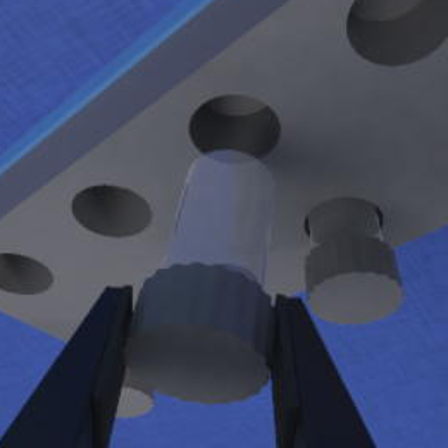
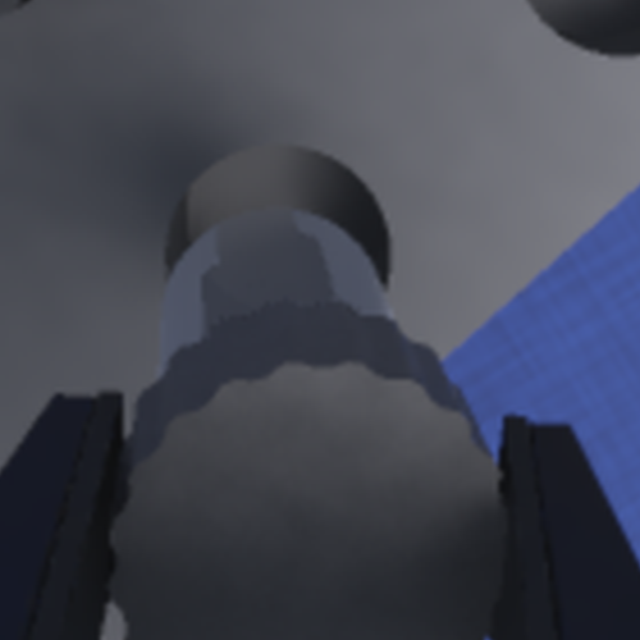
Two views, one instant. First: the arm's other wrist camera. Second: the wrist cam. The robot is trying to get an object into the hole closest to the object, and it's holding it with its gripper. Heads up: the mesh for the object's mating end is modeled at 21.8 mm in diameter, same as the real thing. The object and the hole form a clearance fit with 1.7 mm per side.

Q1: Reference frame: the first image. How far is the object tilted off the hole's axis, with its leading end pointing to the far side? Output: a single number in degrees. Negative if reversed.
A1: +3.2
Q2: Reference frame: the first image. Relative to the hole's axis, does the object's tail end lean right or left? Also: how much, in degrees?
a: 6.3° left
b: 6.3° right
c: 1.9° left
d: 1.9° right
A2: a
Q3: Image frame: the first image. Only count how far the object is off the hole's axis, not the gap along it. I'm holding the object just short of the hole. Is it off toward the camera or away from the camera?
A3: It's off toward the camera.
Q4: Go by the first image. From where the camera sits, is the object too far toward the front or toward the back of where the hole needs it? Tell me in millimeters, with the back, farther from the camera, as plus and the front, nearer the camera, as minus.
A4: -0.9 mm
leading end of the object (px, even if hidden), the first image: (231, 181)
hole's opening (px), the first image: (234, 131)
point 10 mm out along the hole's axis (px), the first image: (233, 156)
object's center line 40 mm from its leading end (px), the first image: (204, 321)
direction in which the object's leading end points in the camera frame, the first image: [0.12, -0.62, 0.78]
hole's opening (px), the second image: (278, 256)
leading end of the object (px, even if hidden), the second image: (272, 312)
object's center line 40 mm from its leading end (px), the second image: (303, 494)
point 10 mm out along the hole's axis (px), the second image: (274, 278)
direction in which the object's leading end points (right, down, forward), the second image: [-0.15, -0.13, 0.98]
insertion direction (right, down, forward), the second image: [-0.04, -0.07, 1.00]
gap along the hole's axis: 19.9 mm
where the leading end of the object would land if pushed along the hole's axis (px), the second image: (282, 263)
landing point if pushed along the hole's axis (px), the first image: (233, 128)
